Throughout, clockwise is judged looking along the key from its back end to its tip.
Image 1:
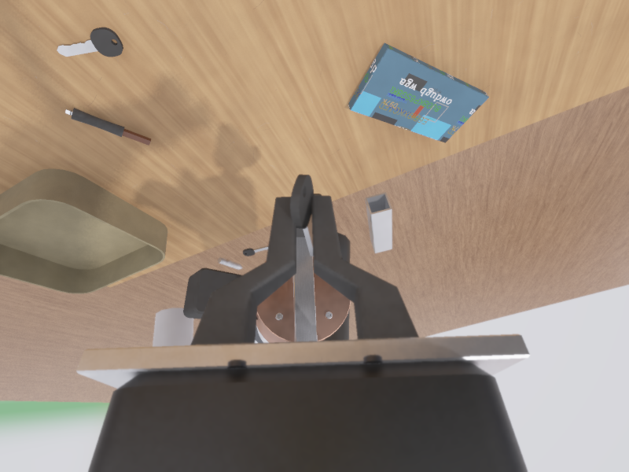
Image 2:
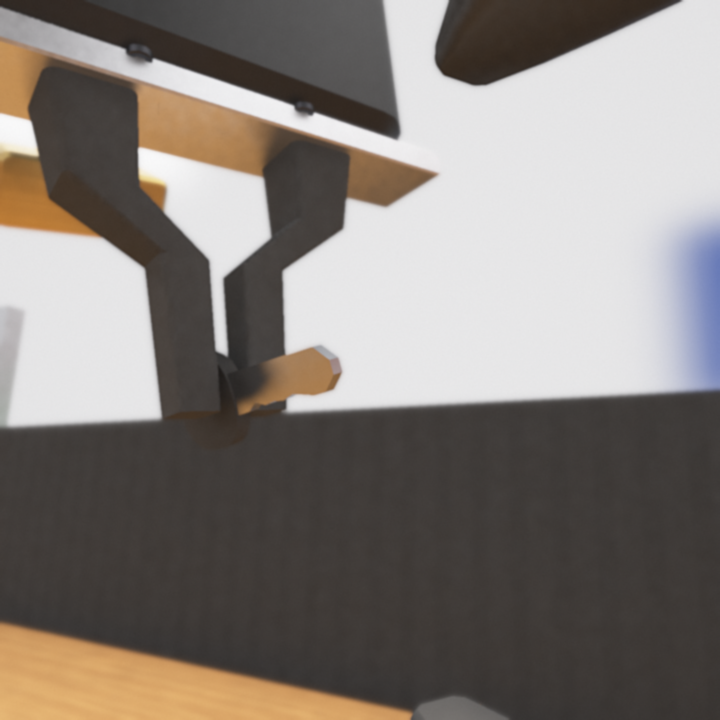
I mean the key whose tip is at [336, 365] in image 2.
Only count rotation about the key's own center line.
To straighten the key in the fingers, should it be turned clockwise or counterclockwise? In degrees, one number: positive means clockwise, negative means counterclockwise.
-14.8
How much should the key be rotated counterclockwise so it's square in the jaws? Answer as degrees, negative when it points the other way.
14.8
